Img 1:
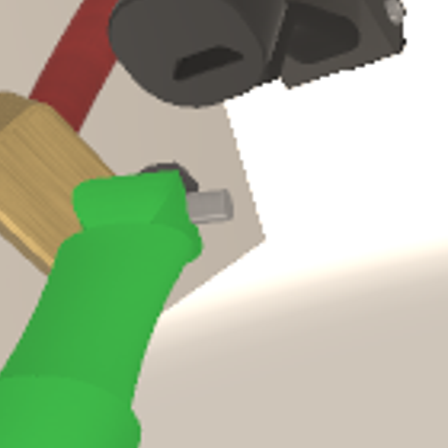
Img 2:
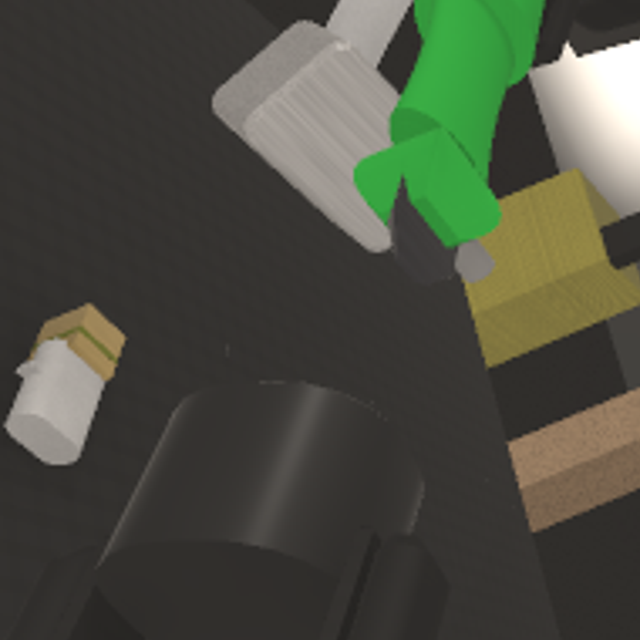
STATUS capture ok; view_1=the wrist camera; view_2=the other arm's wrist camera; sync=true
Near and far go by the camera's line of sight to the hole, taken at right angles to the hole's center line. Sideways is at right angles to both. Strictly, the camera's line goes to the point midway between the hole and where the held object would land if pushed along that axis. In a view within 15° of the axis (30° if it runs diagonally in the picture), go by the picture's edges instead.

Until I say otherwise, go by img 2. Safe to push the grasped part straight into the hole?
No. Tilt the grasped part's rear end 2.8° right and 8.7° to the near side, pivoting on its leading end. Twist it 16.5° counterclockwise, as seen from its rear end. Then push it straight in.
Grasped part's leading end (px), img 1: (164, 166)
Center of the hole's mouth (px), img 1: (204, 61)
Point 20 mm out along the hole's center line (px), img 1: (173, 141)
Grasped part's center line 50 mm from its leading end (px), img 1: (56, 403)
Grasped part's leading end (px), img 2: (408, 269)
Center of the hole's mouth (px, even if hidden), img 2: (336, 459)
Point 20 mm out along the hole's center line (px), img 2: (393, 306)
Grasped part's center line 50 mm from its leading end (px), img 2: (470, 45)
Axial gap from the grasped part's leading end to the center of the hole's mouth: 25 mm
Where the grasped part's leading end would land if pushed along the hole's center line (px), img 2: (338, 458)
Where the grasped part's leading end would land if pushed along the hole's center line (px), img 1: (203, 63)
